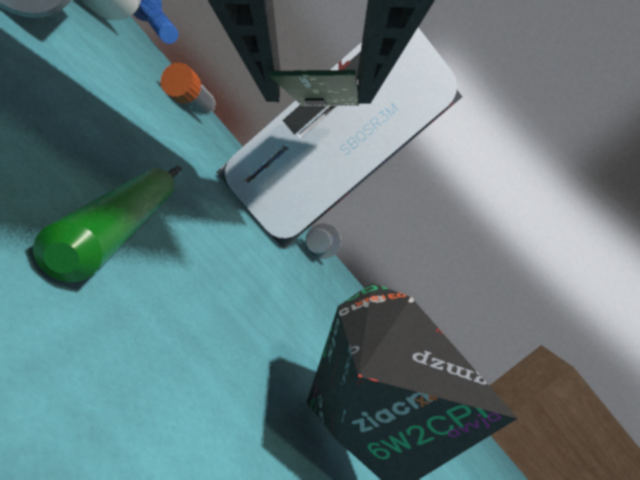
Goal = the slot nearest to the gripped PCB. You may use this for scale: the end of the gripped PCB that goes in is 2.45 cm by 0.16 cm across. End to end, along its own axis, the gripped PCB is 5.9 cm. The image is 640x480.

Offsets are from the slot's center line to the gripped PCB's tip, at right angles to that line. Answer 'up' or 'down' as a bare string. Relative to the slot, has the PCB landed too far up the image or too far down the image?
up
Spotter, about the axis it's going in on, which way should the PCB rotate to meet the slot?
Counterclockwise
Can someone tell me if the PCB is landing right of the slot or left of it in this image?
It's landing right of it.
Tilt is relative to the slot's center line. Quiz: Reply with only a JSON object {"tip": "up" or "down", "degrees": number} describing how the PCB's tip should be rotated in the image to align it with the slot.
{"tip": "down", "degrees": 3}
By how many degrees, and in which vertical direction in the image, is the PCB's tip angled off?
3° up
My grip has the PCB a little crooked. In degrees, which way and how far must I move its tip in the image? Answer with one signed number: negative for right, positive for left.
7°
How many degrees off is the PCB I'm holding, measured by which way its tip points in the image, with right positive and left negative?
7°
